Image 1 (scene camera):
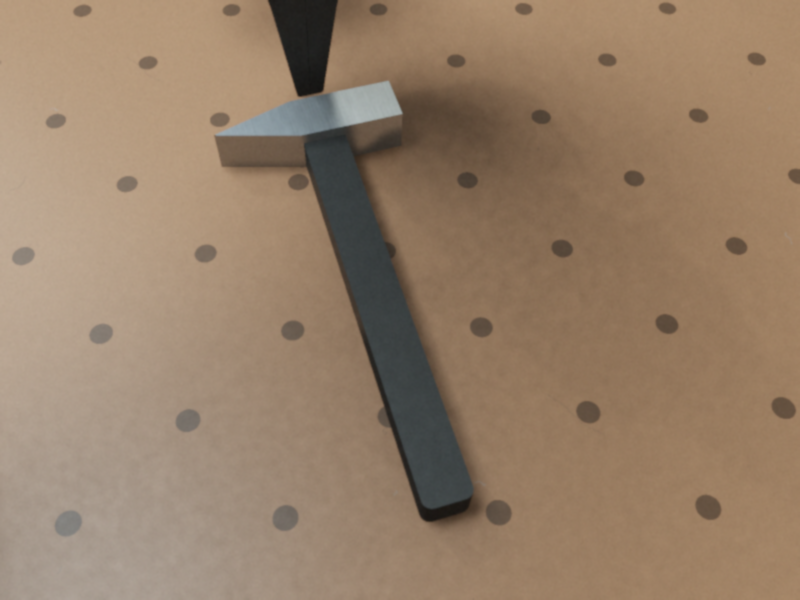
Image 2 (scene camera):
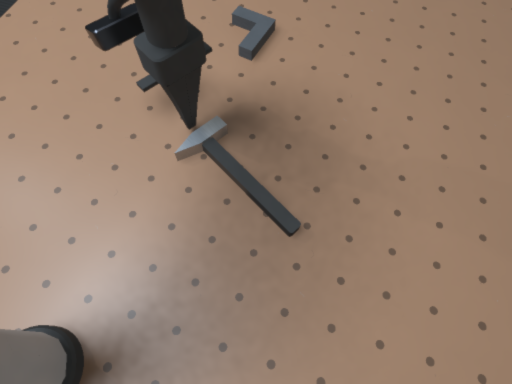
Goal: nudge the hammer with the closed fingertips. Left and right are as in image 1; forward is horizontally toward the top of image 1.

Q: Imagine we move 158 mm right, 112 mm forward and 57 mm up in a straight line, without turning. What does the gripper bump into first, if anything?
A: Nothing
